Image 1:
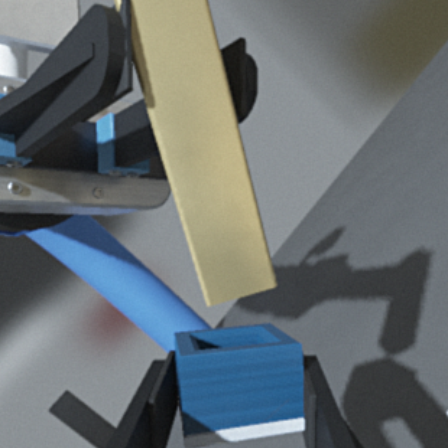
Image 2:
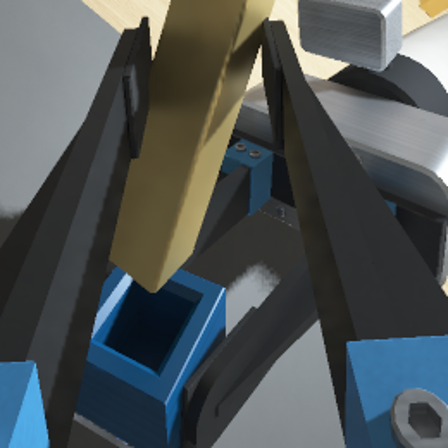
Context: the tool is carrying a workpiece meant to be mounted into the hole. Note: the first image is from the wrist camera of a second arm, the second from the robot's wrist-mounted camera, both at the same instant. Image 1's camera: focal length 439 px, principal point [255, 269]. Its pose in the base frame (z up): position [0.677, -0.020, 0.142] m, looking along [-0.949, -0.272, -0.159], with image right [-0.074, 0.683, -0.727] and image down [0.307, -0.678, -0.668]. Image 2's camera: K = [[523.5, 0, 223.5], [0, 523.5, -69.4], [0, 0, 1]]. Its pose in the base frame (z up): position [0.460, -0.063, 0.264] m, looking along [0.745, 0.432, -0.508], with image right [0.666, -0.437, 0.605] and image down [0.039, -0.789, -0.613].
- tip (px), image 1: [237, 285]
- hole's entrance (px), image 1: [231, 337]
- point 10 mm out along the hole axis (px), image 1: [229, 304]
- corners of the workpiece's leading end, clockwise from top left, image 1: [202, 284], [263, 266], [278, 286], [207, 307]
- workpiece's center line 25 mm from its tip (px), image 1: [215, 201]
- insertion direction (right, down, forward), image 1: [0.05, 1.00, 0.06]
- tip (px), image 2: [146, 249]
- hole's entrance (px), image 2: [144, 314]
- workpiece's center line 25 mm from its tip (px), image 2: [170, 171]
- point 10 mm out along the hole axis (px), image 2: [142, 285]
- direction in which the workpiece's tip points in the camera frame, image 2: [-0.29, 0.94, 0.16]
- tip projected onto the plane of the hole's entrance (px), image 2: [149, 295]
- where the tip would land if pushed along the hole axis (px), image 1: [241, 340]
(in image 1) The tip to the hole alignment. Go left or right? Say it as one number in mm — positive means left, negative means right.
3
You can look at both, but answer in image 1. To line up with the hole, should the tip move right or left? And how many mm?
3 mm left
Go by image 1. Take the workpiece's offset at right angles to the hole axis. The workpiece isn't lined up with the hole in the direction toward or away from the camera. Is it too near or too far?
Too near
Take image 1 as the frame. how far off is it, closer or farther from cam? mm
closer, 5 mm
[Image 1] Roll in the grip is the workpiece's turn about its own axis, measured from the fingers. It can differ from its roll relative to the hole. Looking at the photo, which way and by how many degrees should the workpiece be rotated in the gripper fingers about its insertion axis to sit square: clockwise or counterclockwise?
counterclockwise, 30°
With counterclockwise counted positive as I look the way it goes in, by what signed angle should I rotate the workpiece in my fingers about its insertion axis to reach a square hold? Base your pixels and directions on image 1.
30°
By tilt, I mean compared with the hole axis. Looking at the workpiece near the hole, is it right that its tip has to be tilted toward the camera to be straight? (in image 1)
Yes
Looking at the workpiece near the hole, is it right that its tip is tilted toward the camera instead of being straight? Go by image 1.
No
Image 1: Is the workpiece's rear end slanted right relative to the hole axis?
no
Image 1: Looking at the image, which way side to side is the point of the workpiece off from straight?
Right
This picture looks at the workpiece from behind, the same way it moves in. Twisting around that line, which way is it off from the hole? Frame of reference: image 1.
Clockwise.
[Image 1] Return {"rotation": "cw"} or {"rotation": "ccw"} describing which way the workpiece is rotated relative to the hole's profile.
{"rotation": "cw"}
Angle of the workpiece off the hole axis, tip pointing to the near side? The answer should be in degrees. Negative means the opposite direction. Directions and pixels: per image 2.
1
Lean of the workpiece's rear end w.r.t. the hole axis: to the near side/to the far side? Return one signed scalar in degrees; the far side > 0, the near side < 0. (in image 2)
1
